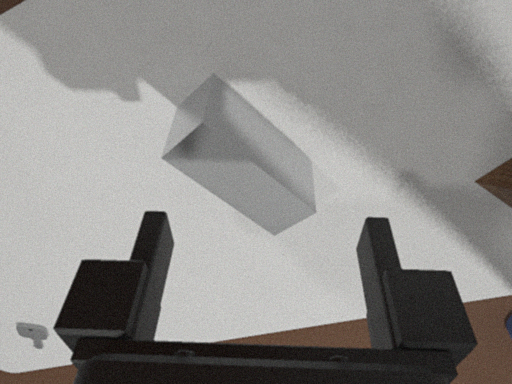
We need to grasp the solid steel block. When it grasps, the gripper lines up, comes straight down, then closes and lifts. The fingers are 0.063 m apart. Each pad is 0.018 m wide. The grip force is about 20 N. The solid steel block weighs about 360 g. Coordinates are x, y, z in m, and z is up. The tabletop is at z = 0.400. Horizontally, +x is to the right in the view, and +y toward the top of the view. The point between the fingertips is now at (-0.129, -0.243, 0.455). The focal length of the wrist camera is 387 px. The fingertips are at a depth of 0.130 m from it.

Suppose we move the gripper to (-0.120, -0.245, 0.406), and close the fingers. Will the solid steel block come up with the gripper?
No.

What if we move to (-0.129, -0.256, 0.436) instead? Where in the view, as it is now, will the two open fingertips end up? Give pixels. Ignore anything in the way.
(186, 209) and (345, 213)

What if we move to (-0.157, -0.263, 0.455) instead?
(107, 257) and (274, 263)

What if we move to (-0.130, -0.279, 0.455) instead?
(184, 283) and (340, 288)

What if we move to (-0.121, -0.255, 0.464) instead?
(196, 269) and (380, 275)

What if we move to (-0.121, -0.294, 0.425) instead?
(215, 244) and (345, 248)

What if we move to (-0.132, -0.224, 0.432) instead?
(166, 138) and (350, 142)
